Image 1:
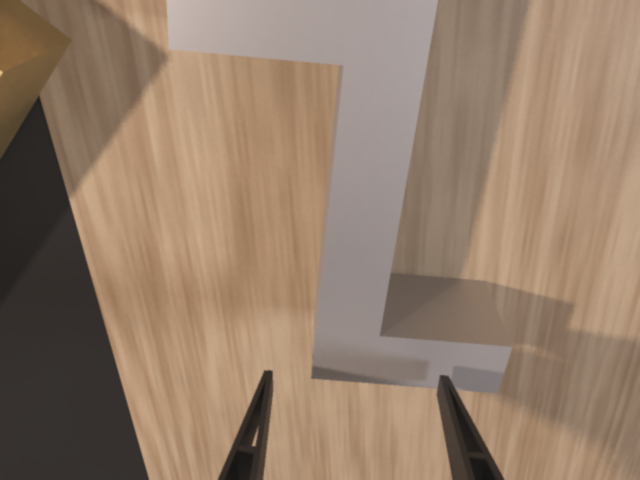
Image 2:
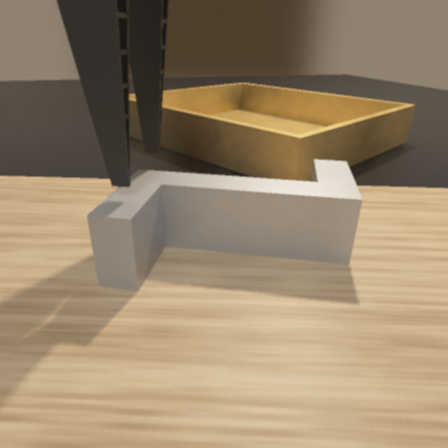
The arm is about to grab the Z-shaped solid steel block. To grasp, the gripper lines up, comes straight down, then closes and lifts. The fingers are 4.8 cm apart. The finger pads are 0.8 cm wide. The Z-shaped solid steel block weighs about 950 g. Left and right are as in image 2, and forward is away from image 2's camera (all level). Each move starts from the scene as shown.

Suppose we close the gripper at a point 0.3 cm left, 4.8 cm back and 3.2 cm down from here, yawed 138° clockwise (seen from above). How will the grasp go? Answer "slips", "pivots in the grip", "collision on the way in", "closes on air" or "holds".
slips

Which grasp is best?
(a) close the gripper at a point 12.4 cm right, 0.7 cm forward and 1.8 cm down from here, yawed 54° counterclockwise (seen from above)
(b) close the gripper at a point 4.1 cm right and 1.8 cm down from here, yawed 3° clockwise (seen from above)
(b)

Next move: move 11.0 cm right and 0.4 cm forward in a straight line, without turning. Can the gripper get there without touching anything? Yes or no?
Yes

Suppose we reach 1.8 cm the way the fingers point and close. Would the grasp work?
No.

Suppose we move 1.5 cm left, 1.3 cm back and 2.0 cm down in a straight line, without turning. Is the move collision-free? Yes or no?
No

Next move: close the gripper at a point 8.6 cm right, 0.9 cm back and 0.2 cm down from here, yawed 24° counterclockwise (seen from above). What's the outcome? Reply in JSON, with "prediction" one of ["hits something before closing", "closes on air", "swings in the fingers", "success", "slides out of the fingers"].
{"prediction": "closes on air"}
